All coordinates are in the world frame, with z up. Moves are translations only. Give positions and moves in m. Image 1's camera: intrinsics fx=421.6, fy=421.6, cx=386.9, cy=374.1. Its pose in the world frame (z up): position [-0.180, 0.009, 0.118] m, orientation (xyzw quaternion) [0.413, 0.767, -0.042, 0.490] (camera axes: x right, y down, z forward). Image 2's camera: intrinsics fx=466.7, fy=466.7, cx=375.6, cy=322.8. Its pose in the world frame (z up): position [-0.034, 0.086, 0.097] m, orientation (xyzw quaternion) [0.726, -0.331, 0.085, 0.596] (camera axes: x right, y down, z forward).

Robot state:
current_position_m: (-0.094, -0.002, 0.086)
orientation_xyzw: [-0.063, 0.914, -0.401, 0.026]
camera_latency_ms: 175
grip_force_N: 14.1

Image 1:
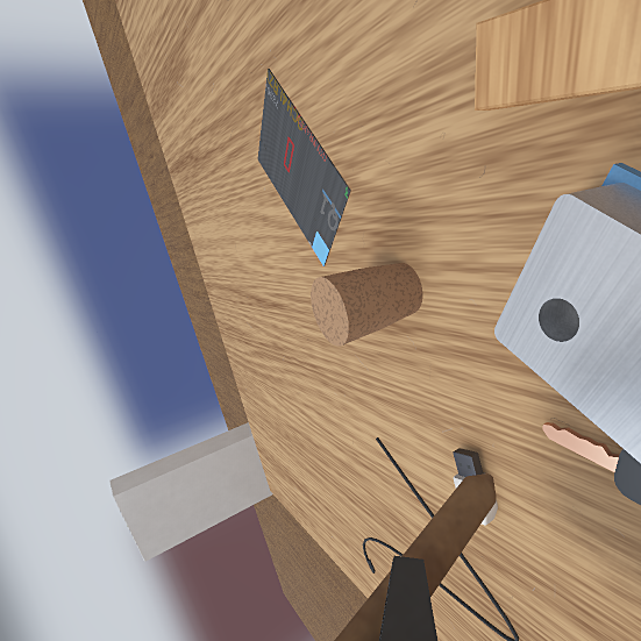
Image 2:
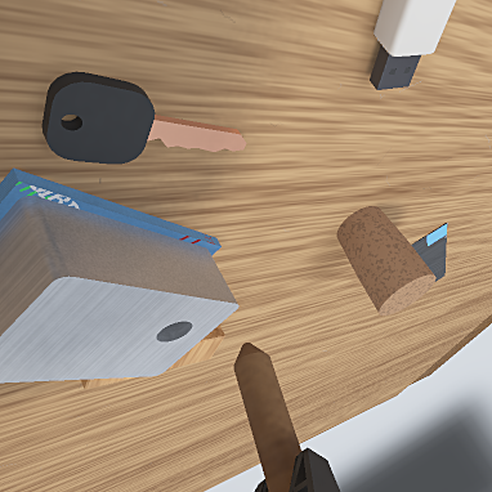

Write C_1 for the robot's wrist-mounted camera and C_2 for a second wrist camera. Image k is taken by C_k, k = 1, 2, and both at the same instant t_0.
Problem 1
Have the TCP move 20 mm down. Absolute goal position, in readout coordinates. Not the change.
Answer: (-0.094, -0.002, 0.066)

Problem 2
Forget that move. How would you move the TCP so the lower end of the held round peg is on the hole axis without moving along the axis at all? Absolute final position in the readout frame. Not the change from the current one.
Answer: (-0.123, -0.017, 0.086)
